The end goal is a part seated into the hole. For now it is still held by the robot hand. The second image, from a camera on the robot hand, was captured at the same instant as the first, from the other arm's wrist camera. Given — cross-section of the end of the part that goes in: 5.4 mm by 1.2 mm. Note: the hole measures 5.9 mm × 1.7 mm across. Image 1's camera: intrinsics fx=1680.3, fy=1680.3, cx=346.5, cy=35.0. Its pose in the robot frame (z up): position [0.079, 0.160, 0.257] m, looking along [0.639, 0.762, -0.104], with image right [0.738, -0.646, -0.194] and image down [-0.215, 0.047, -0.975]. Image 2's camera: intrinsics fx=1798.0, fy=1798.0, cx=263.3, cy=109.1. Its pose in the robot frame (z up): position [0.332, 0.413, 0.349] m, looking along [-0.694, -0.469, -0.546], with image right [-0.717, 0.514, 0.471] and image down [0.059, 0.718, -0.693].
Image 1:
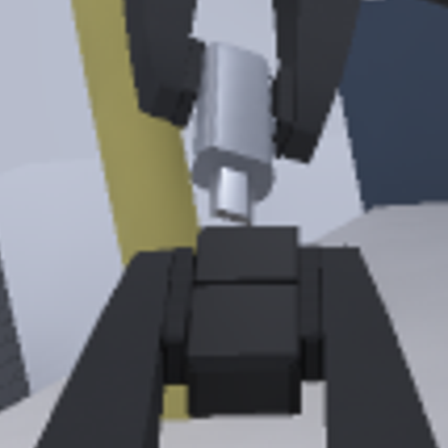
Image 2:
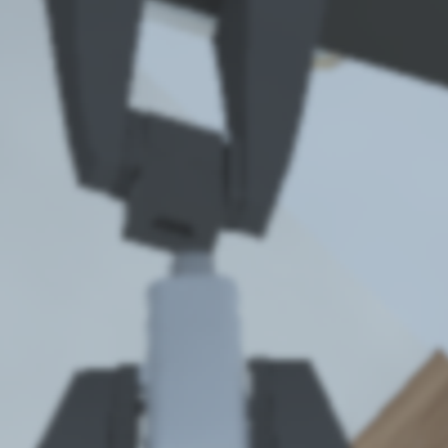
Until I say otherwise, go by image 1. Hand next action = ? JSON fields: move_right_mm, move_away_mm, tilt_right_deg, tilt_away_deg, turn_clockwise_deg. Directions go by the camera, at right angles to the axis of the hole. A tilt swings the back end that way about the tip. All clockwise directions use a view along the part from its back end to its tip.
{"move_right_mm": 2.2, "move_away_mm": 0.3, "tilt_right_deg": 2, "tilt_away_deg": 0, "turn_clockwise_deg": 20}
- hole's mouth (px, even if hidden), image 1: (249, 254)
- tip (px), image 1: (232, 216)
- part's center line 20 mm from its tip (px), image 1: (233, 143)
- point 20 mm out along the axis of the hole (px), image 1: (253, 175)
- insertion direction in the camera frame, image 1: [0.03, 0.37, -0.93]
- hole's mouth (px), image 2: (173, 226)
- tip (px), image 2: (191, 257)
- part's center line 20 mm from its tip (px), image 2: (193, 339)
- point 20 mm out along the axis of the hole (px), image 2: (169, 301)
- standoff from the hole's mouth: 8.2 mm
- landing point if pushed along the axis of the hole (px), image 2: (191, 228)
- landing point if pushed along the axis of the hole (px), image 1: (230, 251)
